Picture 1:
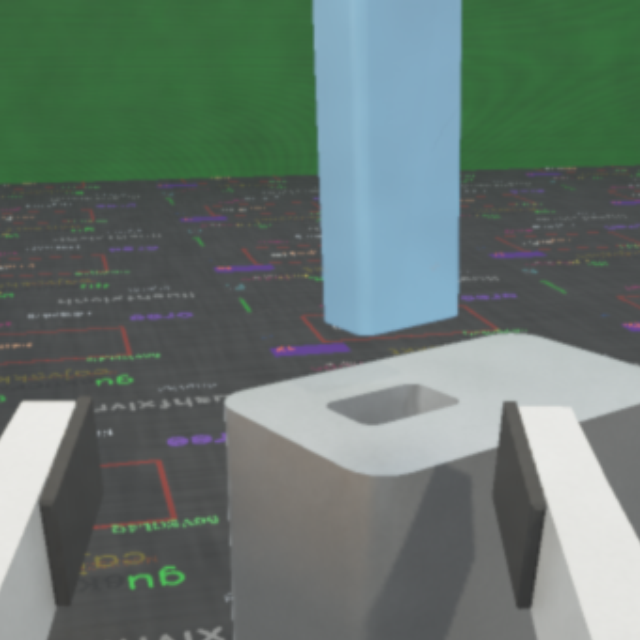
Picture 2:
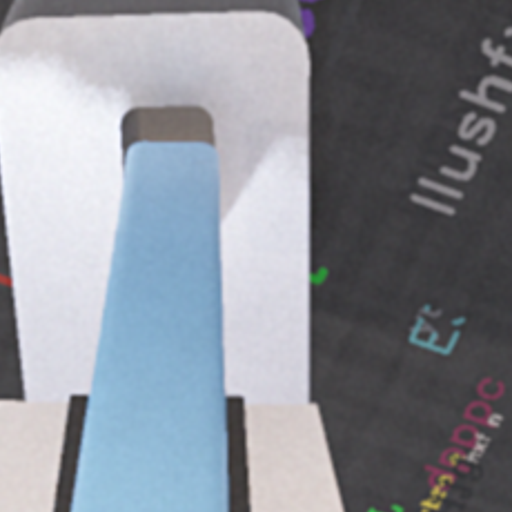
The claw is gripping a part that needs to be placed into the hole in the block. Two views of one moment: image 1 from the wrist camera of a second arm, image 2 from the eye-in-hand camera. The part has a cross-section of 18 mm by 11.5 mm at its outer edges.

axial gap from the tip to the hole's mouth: 13.3 mm
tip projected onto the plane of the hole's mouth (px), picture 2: [174, 175]
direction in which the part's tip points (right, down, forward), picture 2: [-0.01, -0.49, 0.87]
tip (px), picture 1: [391, 316]
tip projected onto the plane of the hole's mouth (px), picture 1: [389, 402]
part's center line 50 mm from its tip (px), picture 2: [162, 386]
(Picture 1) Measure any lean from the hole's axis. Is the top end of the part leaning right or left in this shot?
Left.
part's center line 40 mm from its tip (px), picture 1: [387, 26]
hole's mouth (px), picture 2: [169, 175]
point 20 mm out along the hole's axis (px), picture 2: [164, 233]
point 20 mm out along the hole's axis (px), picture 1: [395, 273]
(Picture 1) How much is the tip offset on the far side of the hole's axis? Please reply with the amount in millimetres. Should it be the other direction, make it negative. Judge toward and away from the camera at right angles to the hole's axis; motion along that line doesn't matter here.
0.6
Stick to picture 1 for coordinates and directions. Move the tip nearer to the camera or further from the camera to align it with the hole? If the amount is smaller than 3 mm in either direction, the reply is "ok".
ok
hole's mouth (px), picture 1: [393, 403]
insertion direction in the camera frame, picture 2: [-0.01, -0.52, 0.86]
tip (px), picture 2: [172, 212]
